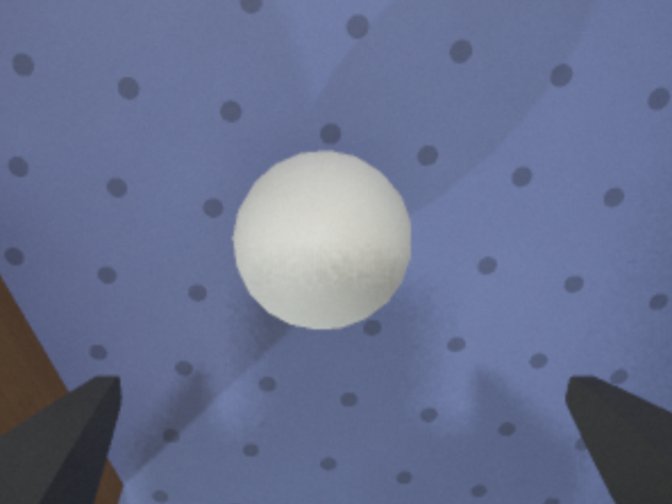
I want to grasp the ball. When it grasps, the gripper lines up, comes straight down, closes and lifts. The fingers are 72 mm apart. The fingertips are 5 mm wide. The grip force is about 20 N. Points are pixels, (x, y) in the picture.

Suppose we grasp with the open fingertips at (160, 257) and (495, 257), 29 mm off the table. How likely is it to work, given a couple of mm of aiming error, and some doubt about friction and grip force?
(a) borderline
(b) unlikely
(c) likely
a
